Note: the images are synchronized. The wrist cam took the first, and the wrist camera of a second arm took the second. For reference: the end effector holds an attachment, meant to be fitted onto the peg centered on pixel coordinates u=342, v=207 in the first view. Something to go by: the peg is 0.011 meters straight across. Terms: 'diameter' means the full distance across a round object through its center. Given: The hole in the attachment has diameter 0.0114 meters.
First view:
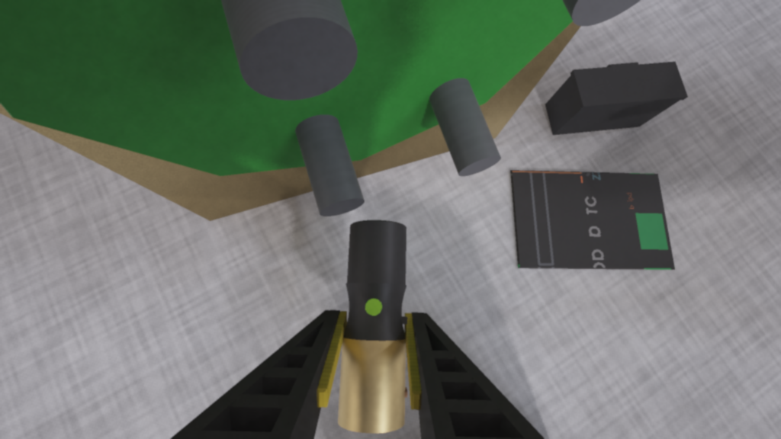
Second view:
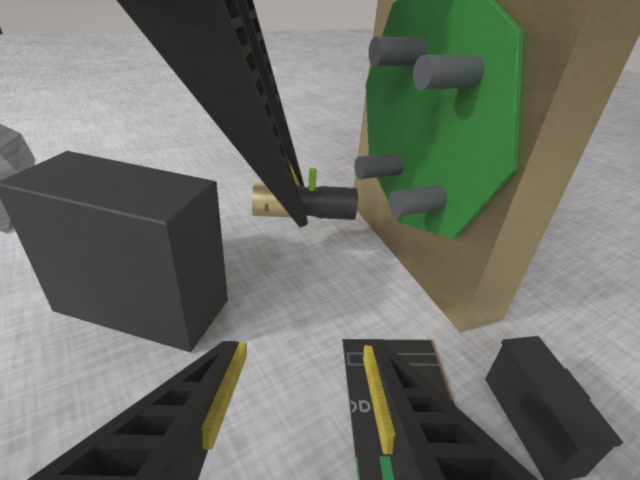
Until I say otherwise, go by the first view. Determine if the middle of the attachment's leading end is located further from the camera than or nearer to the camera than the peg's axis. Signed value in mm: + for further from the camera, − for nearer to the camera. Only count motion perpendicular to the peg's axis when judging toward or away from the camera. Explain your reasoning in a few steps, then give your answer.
The first view: leading end at (378, 226), peg at (342, 207)
The second view: leading end at (355, 203), peg at (359, 168)
Let g be the gap along the axis, d the offset away from the first view's camera, and s the offset to the right in the first view
s ≈ 7.3 mm
In the first view it looks 7.7 mm out along the axis: 0.96 g + 0.27 d - 0.01 s = 7.7
In the second view it looks 16.9 mm across the axis (down is positive): 0.91 d + 0.41 s = 16.9
Solving: g = 3.8 mm, d = 15.3 mm
Answer: 15.3
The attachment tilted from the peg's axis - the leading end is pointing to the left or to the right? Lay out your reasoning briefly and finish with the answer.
Leading end at (378, 226)
30 mm back along its center line: (374, 339)
If it were straight, that would be at (413, 333)
The difference has a component of 39.5 px to the left
At about 3.88 px/mm, that's 39.5 / 3.88 = 10.2 mm
Its tail end leans asin(10.2 / 30) = 20° that way, so its leading end points to the right
Answer: Right
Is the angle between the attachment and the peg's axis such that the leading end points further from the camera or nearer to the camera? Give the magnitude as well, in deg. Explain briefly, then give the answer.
If it were straight, the attachment would be seen about 79° from end-on
It's seen about 78° from end-on
Its tail end leans 79 - 78 = 1° nearer to the camera, so its leading end points further from the camera
Answer: 1° further
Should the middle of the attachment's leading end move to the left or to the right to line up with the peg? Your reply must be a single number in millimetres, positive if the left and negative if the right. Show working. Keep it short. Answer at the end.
Leading end at (378, 226), peg at (342, 207)
Gap along the axis ≈ 3.8 mm
Pushed straight on, it lands at (374, 213)
Its miss has a component of 28.3 px to the right
Scale that way ≈ 3.89 px/mm
Offset = 28.3 / 3.89 = 7.3 mm
Answer: 7.3
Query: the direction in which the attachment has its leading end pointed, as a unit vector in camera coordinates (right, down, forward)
[0.03, -0.97, 0.23]
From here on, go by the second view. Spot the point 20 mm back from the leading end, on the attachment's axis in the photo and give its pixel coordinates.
(314, 201)
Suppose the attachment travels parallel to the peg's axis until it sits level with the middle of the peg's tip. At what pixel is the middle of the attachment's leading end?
(362, 202)
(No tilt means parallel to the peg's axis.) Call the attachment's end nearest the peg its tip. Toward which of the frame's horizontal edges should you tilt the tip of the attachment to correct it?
Toward the top edge
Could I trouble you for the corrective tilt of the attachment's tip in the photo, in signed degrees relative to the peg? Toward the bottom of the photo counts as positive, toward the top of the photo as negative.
-10°
